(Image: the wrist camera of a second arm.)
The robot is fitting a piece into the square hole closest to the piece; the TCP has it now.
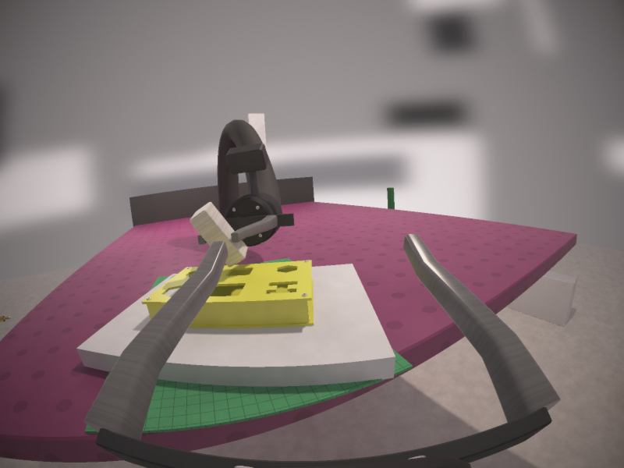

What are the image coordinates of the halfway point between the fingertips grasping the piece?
(217, 238)
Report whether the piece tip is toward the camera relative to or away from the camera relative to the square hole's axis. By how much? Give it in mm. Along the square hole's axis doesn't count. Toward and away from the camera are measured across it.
Hard to tell from this view: somewhere between 2.0 mm toward and 13.0 mm away. I'd look again from closer, or from another side.
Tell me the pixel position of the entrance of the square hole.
(239, 271)
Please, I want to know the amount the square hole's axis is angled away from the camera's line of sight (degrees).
73
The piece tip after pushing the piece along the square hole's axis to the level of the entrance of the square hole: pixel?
(240, 270)
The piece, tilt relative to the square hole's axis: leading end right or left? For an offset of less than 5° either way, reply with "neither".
Right
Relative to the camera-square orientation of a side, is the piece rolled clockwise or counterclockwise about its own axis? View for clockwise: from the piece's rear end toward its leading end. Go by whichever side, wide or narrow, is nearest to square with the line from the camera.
Clockwise
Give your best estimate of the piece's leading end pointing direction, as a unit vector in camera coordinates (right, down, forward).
[0.51, 0.74, 0.44]
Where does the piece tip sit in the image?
(238, 257)
